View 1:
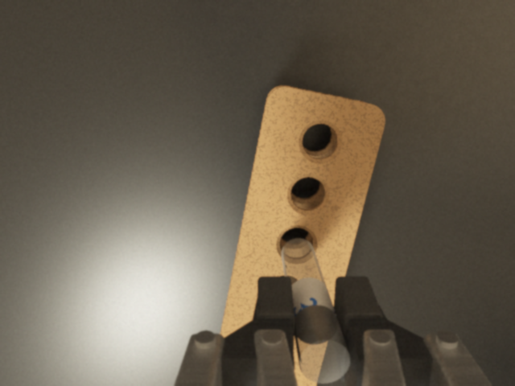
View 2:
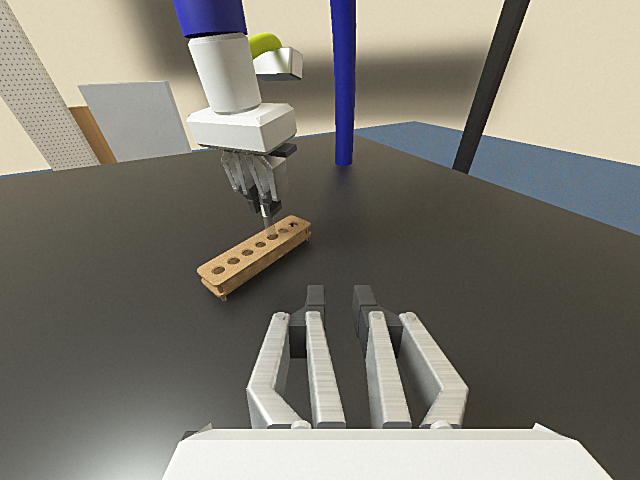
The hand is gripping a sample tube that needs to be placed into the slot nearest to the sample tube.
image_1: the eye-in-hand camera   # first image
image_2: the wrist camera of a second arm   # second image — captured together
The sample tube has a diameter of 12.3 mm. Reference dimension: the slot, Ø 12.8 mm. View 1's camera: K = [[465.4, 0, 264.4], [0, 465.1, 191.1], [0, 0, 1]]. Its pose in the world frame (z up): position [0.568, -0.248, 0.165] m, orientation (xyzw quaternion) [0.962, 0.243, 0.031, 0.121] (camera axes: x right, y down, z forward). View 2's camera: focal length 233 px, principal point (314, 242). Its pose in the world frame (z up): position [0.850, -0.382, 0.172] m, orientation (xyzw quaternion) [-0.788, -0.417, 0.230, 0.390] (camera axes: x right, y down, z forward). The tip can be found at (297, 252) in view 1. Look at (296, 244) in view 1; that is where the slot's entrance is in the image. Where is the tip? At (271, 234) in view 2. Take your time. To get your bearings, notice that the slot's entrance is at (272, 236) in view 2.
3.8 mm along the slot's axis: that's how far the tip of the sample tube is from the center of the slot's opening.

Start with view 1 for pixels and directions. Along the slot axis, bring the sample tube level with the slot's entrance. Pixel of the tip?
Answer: (296, 248)

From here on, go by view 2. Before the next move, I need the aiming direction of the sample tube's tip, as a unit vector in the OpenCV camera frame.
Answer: [0.03, 0.77, 0.64]

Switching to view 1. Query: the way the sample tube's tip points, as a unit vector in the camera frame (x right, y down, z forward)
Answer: [-0.04, -0.29, 0.96]

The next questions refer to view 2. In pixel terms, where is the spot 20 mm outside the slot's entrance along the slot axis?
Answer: (270, 223)

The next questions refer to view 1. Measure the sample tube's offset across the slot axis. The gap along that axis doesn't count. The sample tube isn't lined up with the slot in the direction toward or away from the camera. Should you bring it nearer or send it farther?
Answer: Nearer

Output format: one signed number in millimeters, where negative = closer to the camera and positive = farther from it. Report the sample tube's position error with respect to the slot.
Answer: 1.6

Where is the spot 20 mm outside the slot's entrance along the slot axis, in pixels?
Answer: (300, 266)

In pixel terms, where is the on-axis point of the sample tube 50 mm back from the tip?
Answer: (317, 332)

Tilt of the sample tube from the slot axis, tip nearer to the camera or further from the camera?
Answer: nearer

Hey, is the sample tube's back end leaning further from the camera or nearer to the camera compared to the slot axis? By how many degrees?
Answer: further, 3 deg

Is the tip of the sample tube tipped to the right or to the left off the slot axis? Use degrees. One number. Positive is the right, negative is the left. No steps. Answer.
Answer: -2

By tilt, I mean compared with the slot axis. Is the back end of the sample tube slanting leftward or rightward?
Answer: It slants rightward.

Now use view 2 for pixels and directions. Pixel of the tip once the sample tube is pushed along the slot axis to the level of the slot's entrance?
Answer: (271, 237)

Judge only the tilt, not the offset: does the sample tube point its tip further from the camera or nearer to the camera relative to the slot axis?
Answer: further

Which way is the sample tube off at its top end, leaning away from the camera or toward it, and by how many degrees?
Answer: Toward the camera, 3°
